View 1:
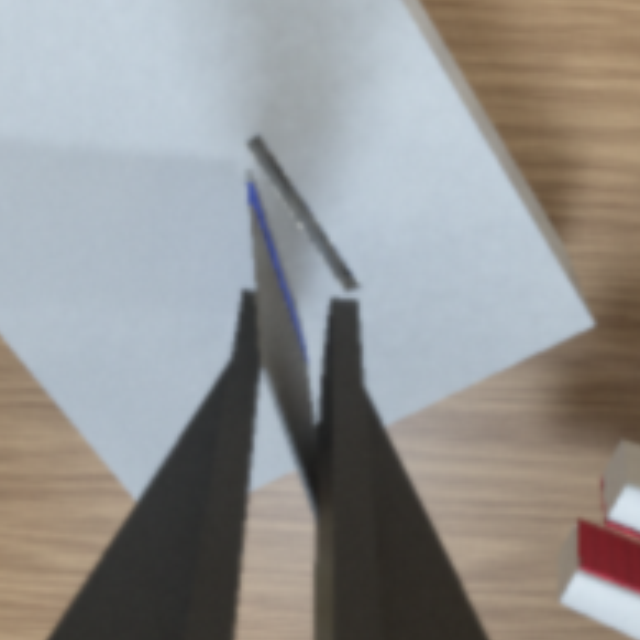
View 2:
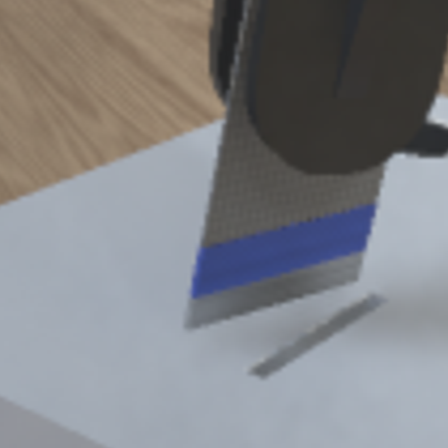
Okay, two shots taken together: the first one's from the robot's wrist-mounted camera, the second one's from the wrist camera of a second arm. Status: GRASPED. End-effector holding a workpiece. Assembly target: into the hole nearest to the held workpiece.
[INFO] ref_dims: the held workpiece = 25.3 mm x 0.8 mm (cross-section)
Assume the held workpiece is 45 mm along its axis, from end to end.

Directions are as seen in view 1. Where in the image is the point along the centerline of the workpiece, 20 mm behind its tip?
(284, 331)
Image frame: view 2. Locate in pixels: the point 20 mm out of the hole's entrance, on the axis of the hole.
(349, 160)
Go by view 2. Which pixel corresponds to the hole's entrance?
(320, 332)
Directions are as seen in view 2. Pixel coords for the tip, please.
(274, 303)
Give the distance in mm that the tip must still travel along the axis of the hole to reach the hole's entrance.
2 mm
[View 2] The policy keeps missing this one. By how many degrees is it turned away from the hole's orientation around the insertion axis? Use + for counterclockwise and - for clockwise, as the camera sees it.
-15°
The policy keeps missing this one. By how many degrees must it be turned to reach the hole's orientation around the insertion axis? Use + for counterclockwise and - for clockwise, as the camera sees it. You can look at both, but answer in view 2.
15°
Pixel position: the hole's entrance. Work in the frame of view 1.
(303, 216)
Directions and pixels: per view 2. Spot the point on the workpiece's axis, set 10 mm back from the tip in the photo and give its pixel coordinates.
(292, 223)
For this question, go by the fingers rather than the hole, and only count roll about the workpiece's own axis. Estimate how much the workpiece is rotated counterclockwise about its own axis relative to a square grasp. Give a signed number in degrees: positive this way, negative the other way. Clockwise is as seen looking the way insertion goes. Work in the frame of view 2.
21
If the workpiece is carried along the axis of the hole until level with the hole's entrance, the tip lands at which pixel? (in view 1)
(275, 242)
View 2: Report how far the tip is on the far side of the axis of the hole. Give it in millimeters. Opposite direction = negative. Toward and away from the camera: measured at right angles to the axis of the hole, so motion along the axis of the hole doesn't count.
1
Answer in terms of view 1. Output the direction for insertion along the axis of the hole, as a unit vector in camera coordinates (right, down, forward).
[0.01, -0.37, 0.93]
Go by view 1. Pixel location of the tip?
(275, 249)
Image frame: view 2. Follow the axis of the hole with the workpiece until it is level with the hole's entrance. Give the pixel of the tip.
(271, 320)
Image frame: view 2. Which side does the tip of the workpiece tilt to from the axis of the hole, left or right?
left
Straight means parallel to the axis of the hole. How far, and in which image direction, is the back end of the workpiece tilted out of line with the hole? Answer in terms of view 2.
3° to the right
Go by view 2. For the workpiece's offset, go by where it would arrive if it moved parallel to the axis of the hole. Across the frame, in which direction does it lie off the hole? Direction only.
left
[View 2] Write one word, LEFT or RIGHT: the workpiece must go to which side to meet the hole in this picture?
RIGHT
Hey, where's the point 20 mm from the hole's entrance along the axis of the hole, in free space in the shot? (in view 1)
(301, 295)
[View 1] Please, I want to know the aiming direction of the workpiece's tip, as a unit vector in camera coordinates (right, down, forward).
[-0.08, -0.36, 0.93]
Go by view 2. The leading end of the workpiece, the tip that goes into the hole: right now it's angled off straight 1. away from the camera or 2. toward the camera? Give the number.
1
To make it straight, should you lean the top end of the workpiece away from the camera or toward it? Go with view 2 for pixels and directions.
away
